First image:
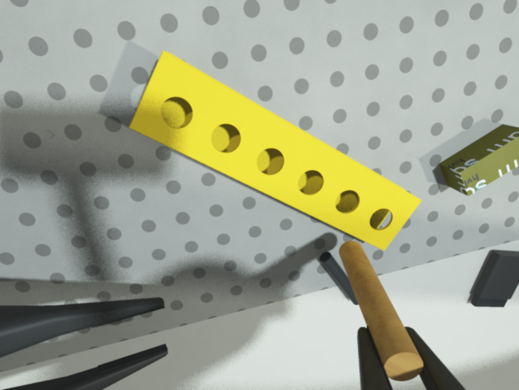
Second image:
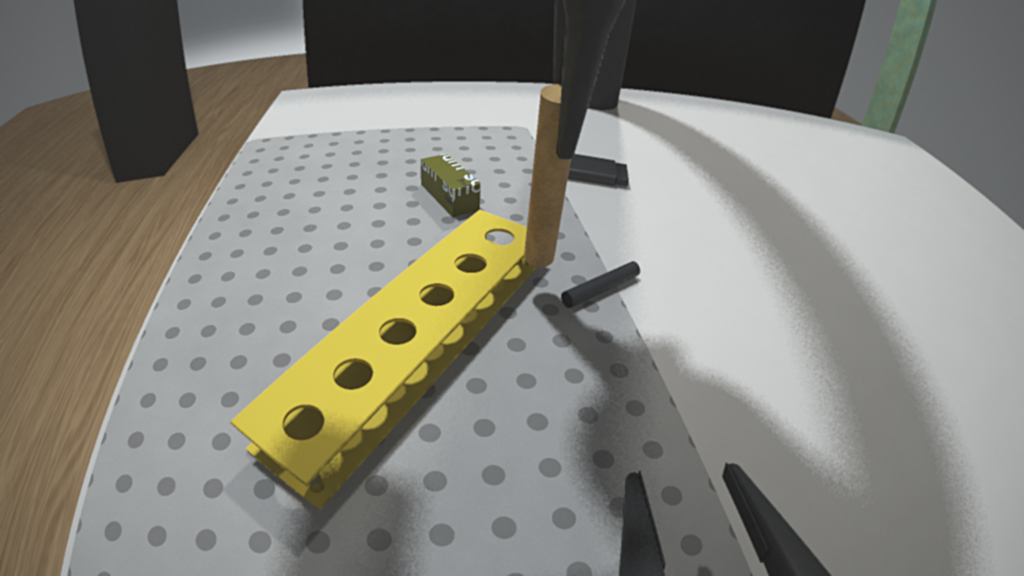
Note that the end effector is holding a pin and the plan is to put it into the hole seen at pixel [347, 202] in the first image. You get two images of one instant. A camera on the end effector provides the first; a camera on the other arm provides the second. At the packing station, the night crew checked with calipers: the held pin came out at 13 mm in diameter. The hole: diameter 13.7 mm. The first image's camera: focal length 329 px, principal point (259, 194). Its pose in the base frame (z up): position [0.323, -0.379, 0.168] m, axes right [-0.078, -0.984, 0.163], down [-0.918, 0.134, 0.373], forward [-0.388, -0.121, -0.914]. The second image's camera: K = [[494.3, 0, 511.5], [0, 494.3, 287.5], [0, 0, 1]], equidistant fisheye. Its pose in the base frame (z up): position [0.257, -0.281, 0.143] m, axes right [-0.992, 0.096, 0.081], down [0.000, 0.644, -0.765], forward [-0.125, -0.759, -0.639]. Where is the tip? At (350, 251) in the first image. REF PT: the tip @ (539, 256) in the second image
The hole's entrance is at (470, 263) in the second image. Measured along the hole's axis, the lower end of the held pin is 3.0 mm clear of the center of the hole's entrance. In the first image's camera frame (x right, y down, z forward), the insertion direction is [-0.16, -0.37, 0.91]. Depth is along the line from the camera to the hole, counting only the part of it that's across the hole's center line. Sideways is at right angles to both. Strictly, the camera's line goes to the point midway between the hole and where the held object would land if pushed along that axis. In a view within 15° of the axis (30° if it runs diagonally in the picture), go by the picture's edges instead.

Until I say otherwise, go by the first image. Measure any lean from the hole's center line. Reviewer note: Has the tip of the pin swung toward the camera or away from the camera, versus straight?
The tip has swung 9° away from the camera.

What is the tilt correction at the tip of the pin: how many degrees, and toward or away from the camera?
9° toward the camera
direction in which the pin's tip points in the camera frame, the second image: [-0.05, 0.63, 0.77]
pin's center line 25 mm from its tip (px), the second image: (545, 212)
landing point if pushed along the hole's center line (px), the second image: (538, 261)

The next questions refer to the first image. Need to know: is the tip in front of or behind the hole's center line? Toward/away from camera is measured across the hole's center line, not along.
behind

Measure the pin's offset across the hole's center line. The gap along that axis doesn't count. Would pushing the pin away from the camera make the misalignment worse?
Yes
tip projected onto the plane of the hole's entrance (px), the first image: (348, 248)
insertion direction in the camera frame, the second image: [-0.08, 0.76, 0.64]

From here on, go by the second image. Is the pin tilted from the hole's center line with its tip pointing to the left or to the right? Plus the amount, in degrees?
1° right

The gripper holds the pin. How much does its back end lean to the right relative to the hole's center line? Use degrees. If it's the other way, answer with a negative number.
-1
